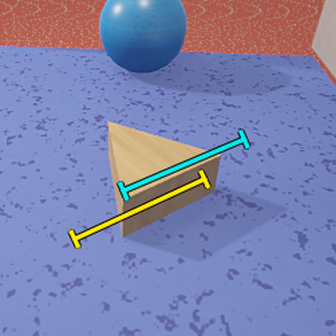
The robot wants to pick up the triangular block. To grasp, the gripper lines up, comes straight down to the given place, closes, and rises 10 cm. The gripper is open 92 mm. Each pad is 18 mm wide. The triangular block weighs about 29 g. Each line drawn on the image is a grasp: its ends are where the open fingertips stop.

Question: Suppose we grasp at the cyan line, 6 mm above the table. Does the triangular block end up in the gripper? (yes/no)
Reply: no
